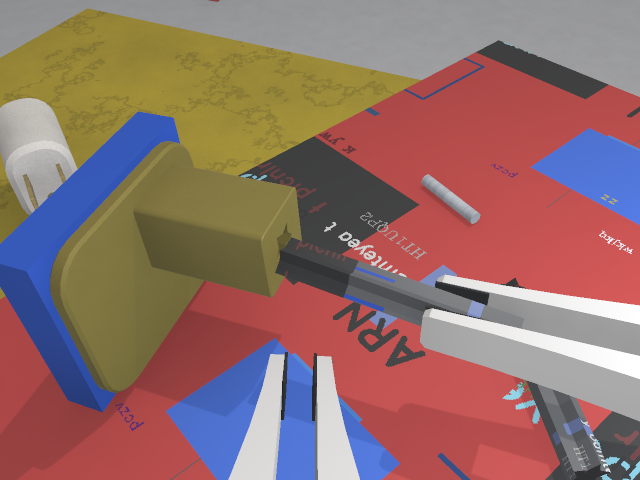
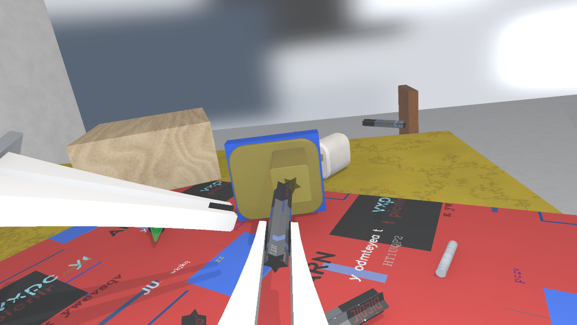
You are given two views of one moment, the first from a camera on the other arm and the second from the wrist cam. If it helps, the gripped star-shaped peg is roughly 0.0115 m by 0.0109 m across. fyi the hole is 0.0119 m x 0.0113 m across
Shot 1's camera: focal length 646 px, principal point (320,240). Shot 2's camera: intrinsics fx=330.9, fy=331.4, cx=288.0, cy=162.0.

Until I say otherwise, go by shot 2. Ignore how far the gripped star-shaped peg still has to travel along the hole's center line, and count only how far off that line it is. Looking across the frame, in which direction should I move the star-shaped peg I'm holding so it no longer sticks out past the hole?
To the right.
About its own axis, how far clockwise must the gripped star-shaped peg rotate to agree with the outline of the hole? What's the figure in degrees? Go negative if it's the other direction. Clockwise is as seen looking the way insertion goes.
-9.9
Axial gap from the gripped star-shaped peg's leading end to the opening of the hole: 2 mm
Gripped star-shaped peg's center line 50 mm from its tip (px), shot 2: (278,237)
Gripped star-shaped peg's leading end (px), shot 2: (283,188)
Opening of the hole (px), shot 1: (284,242)
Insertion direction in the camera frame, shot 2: [-0.01, -0.31, 0.95]
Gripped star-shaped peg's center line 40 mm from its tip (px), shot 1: (415,304)
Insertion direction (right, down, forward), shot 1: [-0.93, -0.21, 0.30]
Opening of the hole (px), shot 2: (291,185)
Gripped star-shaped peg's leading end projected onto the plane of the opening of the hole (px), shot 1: (277,255)
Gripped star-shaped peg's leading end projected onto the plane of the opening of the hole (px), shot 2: (283,187)
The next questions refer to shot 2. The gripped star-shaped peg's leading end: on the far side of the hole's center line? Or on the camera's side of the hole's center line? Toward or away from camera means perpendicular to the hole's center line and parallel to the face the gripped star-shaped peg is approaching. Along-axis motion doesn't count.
Far side
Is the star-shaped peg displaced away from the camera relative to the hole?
Yes
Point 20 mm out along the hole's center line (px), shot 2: (291,198)
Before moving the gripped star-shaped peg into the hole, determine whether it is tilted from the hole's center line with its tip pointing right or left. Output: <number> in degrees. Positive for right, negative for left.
2.5
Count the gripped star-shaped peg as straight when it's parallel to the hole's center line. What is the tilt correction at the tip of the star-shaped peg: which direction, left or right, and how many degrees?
Left, 2.5°
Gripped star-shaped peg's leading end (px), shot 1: (284,256)
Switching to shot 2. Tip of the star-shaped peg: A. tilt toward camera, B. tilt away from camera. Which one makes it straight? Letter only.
B
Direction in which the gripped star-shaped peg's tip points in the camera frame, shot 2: [0.04, -0.41, 0.91]
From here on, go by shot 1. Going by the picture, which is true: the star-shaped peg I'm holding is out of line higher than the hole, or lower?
lower
